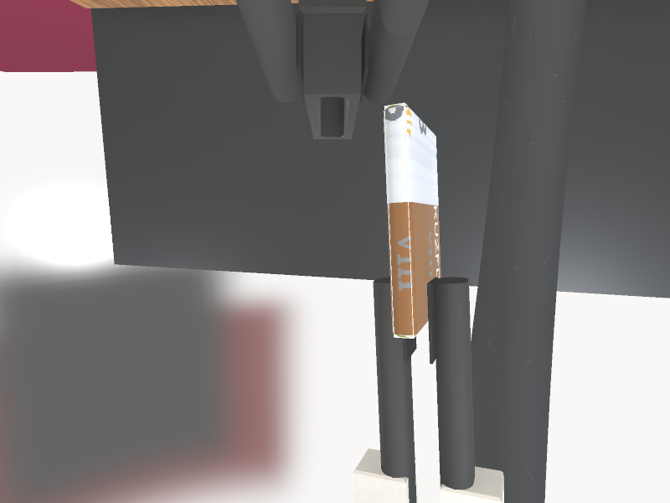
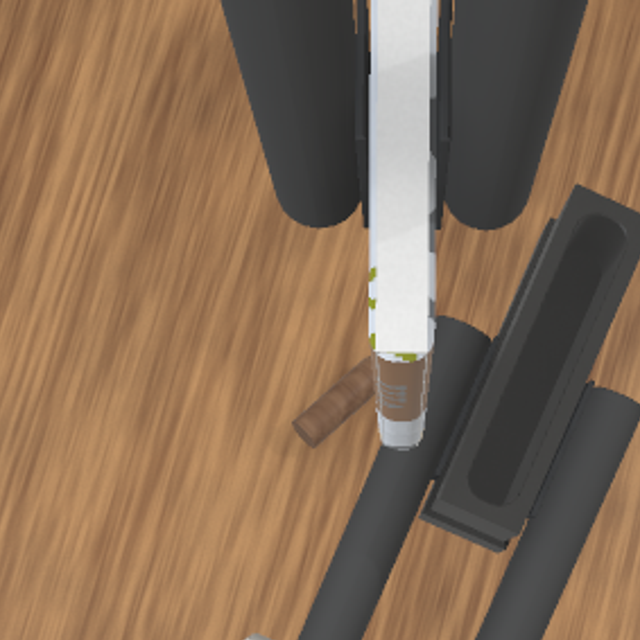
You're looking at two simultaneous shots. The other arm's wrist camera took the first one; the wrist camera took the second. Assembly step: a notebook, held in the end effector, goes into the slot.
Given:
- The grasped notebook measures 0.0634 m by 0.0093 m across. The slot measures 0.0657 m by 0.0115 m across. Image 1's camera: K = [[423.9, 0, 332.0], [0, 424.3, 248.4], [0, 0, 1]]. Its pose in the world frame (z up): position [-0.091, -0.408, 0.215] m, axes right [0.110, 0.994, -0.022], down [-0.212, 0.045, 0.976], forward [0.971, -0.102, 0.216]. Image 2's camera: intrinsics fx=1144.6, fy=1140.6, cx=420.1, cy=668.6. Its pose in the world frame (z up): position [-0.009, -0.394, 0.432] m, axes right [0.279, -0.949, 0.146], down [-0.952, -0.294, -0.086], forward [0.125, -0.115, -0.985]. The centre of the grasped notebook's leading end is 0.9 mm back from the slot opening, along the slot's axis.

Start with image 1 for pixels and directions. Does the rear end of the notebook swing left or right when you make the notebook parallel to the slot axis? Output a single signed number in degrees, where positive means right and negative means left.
-3
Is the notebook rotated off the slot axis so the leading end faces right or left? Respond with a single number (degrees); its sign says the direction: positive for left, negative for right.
+3
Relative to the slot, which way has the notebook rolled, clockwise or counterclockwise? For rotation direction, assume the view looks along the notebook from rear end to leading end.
counterclockwise
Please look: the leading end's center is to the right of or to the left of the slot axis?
right
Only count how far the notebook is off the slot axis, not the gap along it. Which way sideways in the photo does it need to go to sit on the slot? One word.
left
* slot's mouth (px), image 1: x=332, y=121
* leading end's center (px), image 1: x=413, y=122
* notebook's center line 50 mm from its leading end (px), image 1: x=417, y=243
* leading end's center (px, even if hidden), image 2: x=402, y=299
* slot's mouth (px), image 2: x=547, y=360
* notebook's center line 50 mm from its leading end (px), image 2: x=402, y=213
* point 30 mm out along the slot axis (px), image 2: x=575, y=325
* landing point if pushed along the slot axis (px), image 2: x=401, y=300
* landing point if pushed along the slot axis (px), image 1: x=413, y=120
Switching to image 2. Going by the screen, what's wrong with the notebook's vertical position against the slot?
It's high
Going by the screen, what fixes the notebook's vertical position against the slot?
Bring it lower
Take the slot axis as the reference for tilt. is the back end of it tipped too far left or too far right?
left
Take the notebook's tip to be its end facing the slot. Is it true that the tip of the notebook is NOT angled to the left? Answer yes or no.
yes
